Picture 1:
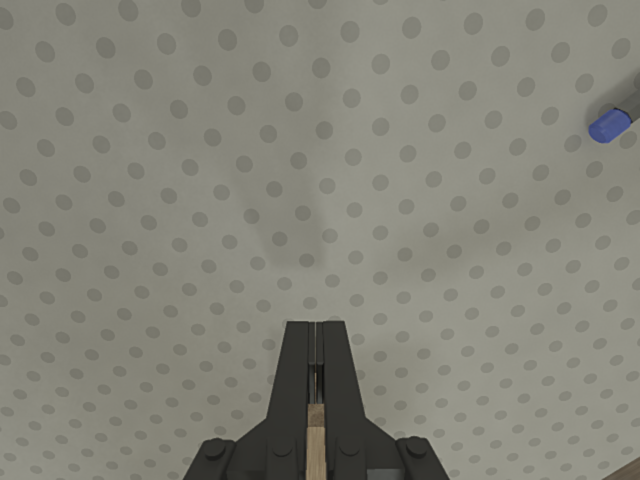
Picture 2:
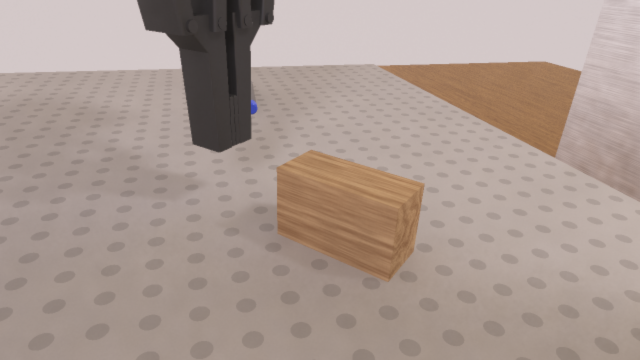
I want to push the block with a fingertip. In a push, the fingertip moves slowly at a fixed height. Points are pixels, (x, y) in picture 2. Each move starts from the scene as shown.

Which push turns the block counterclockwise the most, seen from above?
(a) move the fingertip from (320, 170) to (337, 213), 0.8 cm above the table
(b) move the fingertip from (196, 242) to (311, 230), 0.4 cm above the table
(a)

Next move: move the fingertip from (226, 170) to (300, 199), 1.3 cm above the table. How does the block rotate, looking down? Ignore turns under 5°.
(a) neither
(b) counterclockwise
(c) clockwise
a

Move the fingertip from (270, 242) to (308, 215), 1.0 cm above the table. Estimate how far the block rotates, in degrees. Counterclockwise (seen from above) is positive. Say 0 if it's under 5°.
-33

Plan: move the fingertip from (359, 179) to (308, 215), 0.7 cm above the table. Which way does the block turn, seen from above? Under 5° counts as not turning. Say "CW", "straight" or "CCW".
CCW

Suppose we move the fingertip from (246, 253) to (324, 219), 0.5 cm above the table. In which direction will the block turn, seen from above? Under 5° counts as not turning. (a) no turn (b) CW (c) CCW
b

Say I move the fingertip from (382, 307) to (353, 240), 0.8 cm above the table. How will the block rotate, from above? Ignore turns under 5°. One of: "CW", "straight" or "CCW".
CCW

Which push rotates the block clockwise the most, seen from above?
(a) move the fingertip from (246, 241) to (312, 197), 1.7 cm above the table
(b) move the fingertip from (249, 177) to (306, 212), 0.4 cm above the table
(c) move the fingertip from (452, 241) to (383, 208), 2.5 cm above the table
(a)
